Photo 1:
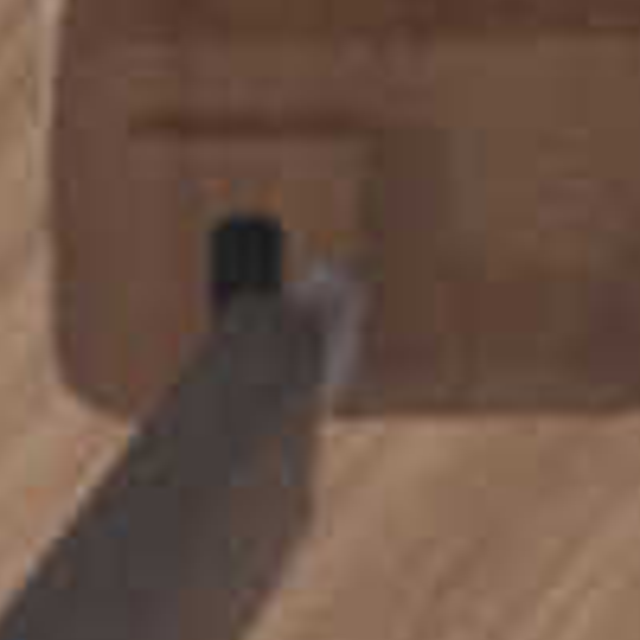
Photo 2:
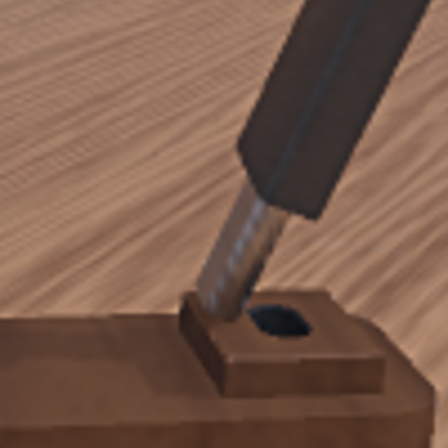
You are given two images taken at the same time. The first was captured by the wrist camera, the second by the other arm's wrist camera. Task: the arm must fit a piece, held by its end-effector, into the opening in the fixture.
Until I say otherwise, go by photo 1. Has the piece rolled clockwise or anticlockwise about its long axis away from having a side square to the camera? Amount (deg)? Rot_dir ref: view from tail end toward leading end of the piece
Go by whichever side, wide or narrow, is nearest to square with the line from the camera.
anticlockwise, 25 degrees
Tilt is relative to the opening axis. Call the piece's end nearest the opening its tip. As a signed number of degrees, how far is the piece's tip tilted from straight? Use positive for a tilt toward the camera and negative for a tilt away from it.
-10°
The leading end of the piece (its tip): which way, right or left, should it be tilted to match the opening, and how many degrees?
Left, 19°
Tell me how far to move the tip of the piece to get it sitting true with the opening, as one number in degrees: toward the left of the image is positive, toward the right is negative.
19°
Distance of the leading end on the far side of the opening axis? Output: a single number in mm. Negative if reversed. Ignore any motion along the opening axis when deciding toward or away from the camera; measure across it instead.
4.0
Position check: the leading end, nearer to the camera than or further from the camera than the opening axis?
further
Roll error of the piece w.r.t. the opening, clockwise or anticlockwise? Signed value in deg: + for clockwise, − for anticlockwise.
2
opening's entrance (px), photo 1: (246,274)
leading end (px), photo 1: (333,318)
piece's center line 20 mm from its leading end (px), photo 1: (253,443)
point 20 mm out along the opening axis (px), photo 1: (256,435)
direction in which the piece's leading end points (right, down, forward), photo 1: [0.25, -0.25, 0.94]
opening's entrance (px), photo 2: (279,320)
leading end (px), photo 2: (215,303)
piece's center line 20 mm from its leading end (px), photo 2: (291,149)
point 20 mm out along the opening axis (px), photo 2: (292,150)
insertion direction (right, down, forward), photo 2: [0.00, 0.92, 0.38]
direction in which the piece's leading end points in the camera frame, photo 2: [-0.35, 0.82, 0.45]
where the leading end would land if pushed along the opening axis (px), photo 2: (215,313)
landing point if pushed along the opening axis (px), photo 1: (332,309)
